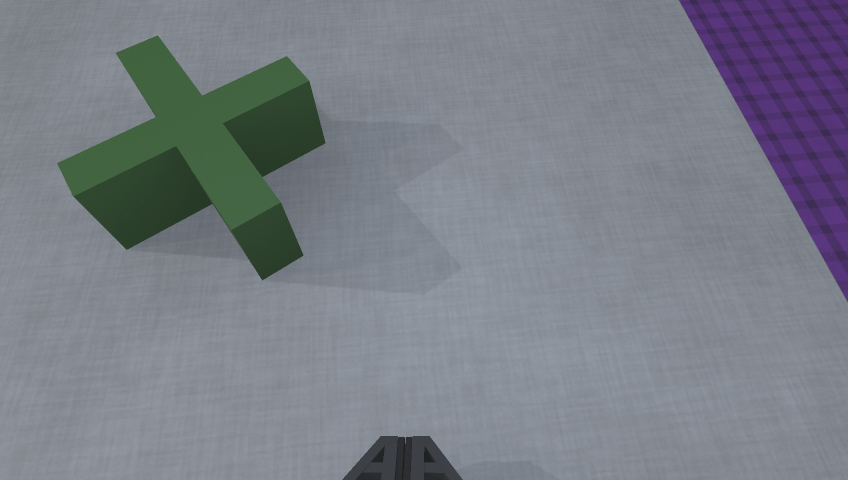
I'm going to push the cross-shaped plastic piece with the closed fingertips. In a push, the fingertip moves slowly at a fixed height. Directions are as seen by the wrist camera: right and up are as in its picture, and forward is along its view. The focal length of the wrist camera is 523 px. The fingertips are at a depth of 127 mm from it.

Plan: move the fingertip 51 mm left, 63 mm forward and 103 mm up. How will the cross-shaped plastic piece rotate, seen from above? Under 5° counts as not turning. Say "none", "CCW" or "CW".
CCW

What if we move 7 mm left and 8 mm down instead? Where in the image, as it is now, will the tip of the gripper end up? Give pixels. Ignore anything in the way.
[375, 477]

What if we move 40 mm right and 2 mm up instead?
[569, 437]

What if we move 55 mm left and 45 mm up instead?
[178, 257]

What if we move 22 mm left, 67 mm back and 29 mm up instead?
[191, 421]
